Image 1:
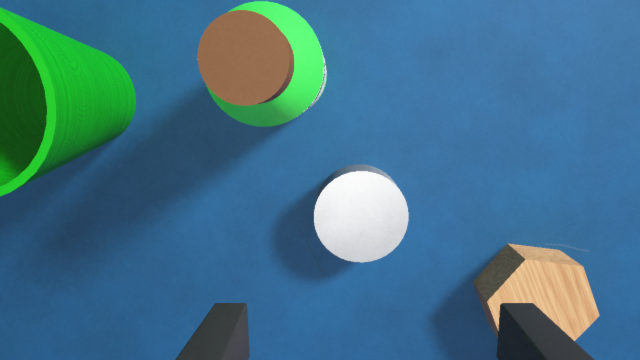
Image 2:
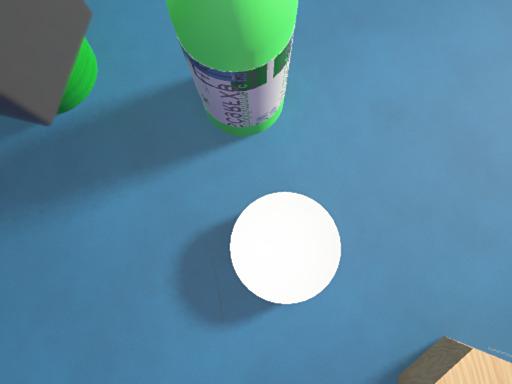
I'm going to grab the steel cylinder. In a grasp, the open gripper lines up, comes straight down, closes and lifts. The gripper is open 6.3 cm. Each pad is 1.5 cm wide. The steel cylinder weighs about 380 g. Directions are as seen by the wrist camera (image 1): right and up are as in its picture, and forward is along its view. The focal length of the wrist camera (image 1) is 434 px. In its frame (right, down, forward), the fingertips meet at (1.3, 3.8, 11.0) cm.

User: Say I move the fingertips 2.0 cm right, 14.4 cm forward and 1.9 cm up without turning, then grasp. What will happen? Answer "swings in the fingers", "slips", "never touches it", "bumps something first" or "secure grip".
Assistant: bumps something first

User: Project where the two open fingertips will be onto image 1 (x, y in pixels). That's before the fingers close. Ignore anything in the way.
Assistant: (323, 213) and (431, 212)
